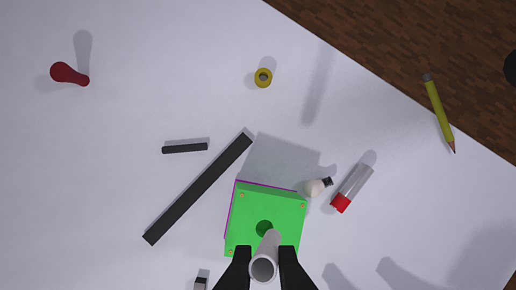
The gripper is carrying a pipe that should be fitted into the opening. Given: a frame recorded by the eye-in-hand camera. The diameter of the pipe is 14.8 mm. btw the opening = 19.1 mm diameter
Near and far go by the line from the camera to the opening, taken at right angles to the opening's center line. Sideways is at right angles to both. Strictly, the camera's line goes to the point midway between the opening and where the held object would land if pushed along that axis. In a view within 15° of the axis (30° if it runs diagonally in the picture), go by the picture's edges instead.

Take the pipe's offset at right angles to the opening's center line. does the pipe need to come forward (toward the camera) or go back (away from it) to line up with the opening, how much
back, 8 mm
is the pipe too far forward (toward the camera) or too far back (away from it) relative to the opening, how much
too far forward, 8 mm
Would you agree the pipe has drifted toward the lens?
Yes
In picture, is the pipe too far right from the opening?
Yes
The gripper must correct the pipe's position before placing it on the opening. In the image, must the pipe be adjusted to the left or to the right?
To the left
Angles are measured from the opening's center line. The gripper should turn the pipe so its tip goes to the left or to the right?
So the tip goes to the left.
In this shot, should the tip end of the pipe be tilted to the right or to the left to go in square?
It should be tilted to the left.
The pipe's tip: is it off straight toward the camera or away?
Away, by 16°.
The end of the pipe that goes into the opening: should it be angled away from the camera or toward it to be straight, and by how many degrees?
Toward the camera, 16°
